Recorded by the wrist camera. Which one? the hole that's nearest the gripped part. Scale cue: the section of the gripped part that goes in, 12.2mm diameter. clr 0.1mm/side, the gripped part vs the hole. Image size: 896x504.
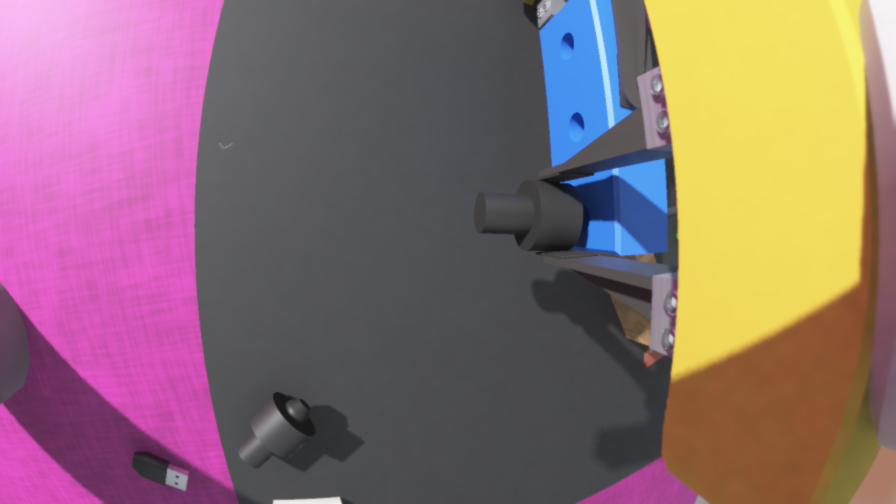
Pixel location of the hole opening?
[581, 218]
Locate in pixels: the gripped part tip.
[580, 218]
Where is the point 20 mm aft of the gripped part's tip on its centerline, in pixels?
[536, 215]
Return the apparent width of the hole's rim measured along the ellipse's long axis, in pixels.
31
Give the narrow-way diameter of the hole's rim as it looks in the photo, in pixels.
16
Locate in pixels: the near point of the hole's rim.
[589, 218]
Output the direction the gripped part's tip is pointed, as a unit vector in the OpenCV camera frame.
[0.98, 0.02, 0.21]
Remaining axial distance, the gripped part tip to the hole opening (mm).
0.4 mm
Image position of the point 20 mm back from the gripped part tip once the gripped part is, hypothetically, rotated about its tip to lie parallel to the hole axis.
[536, 219]
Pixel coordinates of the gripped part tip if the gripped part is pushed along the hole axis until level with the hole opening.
[581, 218]
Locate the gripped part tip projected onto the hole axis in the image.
[580, 218]
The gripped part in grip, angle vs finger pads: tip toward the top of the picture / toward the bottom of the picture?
Down
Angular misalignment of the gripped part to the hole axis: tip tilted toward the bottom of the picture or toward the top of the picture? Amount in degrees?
3.9° down
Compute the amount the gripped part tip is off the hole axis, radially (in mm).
0.0
